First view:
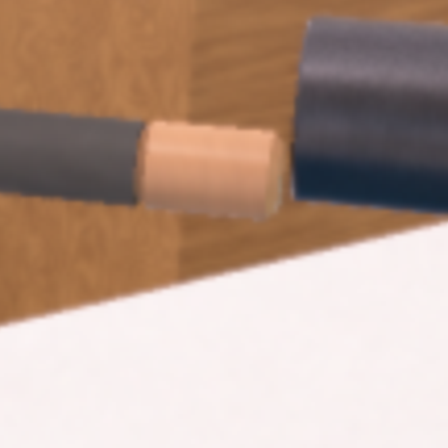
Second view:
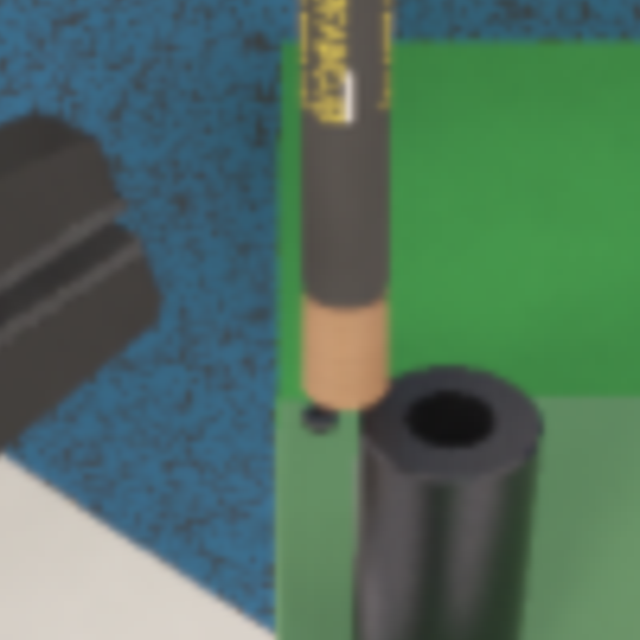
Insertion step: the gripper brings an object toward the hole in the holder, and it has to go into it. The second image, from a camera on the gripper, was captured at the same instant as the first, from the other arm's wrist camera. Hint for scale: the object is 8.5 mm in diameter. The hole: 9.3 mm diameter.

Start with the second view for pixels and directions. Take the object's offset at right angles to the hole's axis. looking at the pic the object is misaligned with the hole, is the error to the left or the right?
to the left
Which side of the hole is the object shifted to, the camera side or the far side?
The far side, 3 mm.
